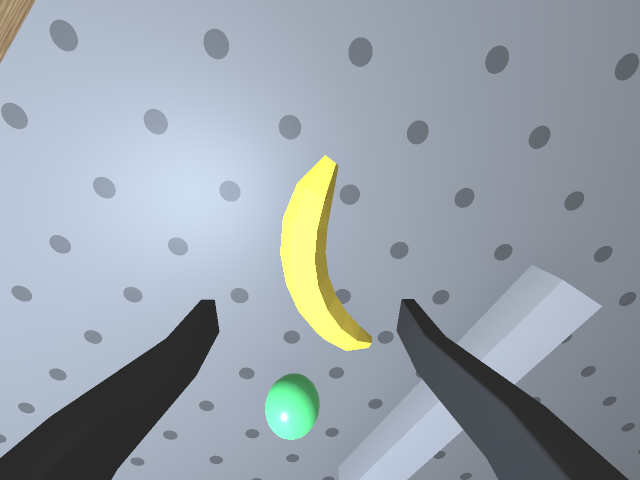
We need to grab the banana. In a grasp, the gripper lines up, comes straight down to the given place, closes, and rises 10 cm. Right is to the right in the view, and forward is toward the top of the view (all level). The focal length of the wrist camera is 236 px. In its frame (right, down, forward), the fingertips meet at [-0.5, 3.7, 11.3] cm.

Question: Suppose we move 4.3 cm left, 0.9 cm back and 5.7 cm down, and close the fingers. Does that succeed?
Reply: No.

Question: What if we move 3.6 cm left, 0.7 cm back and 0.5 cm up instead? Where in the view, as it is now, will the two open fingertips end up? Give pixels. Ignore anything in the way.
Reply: [134, 338] and [324, 337]

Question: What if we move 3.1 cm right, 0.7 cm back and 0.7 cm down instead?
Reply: [284, 318] and [450, 318]

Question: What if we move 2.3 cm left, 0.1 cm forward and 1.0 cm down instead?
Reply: [178, 303] and [348, 303]
